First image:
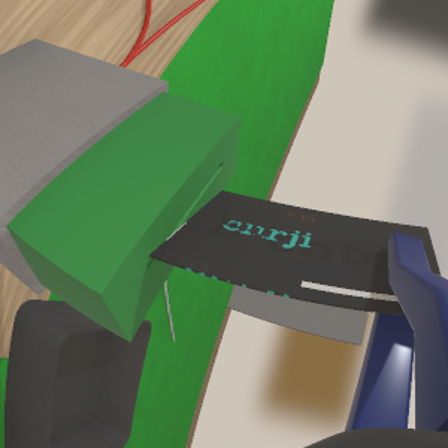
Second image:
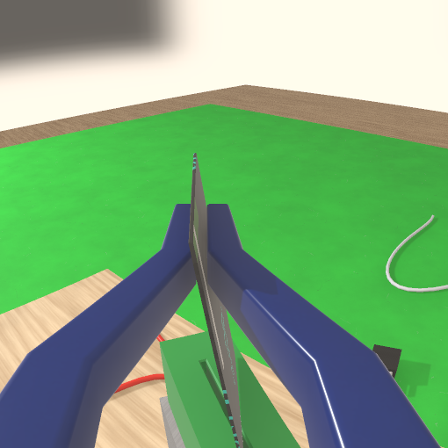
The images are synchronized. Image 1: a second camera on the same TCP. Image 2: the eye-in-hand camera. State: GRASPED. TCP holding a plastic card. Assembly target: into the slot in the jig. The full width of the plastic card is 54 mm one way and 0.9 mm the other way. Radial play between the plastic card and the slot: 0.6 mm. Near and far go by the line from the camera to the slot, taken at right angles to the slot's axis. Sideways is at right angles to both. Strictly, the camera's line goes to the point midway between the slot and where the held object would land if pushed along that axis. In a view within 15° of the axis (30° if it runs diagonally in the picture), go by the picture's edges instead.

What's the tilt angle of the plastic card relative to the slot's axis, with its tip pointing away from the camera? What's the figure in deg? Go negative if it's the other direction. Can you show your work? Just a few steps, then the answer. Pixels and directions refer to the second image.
If it were straight, the plastic card would be seen about 39° from end-on
It's seen about 38° from end-on
Its rear end leans 39 - 38 = 1° towards the camera, so its tip points away from the camera
So: 1

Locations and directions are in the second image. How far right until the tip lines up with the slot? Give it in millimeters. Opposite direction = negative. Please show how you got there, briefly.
Tip at x=238, y=406, slot at x=227, y=409
Gap along the axis ≈ 0.6 mm
Pushed straight in, it lands at x=238, y=407
Its miss has a component of 10.7 px right
Scale that way ≈ 2.88 px/mm
Offset = 10.7 / 2.88 = 3.7 mm
So: -3.7

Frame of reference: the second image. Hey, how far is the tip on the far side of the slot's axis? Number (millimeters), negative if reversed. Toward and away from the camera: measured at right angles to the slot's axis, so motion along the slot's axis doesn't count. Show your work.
The second image: tip at x=238, y=406, slot at x=227, y=409
The first image: tip at x=191, y=218, slot at x=189, y=209
Let g be the gap along the axis, d the offset away from the second image's camera, and s the offset to the right in the second image
s ≈ 3.7 mm
In the second image it looks 1.1 mm out along the axis: 0.62 g + 0.79 d - 0.01 s = 1.1
In the first image it looks 1.6 mm out along the axis: 0.93 g + 0.32 d + 0.19 s = 1.6
Solving: g = 0.6 mm, d = 0.9 mm
So: 0.9

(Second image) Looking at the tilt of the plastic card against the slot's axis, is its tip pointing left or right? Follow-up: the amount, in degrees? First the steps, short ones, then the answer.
Tip at x=238, y=406
50 mm back along its center line: x=216, y=301
If it were straight, that would be at x=238, y=297
The difference has a component of 21.9 px left
At about 3.55 px/mm, that's 21.9 / 3.55 = 6.2 mm
Its rear end leans asin(6.2 / 50) = 7° that way, so its tip points right
So: 7 degrees right

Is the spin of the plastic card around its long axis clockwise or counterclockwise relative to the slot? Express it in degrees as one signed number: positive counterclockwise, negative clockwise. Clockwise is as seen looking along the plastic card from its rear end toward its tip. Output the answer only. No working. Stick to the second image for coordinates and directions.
-18
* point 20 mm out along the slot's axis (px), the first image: x=241, y=228
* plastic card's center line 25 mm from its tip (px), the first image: x=256, y=235
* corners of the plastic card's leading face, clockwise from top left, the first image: x=151, y=252, x=220, y=191, x=220, y=193, x=152, y=254
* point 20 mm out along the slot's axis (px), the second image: x=226, y=373
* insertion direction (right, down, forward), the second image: [0.05, 0.97, 0.25]
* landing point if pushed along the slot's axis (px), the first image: x=189, y=217
